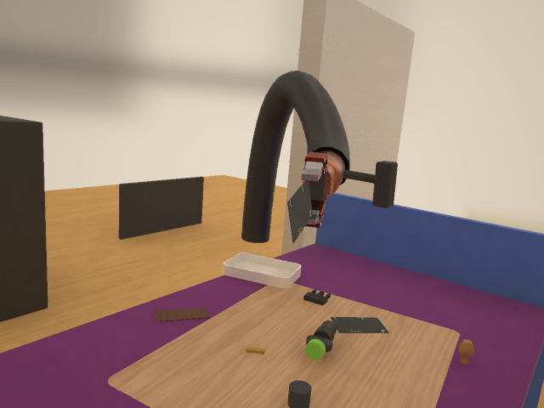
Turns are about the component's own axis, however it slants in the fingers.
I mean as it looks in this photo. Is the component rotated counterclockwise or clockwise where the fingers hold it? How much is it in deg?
8° counterclockwise
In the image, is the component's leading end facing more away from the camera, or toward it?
toward
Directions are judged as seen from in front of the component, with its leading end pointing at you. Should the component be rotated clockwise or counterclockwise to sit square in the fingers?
clockwise
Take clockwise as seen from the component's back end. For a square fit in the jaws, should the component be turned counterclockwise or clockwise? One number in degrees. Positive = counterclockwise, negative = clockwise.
8
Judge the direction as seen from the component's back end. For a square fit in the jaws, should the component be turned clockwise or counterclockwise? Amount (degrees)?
8° counterclockwise
